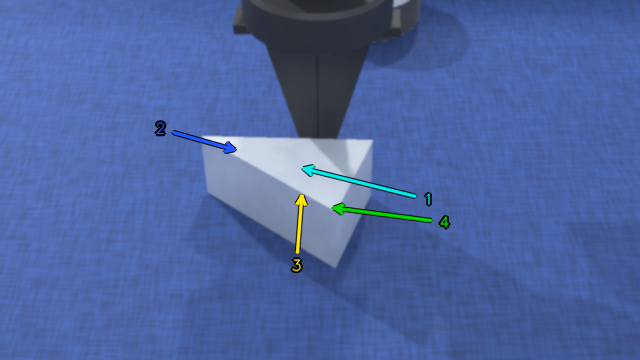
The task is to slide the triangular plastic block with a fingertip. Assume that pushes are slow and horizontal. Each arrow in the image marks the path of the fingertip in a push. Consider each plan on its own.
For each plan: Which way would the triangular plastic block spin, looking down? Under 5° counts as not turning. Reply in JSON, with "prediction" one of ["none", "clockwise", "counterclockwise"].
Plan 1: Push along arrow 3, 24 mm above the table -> {"prediction": "counterclockwise"}
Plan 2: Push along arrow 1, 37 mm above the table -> {"prediction": "none"}
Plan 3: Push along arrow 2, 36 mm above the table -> {"prediction": "counterclockwise"}
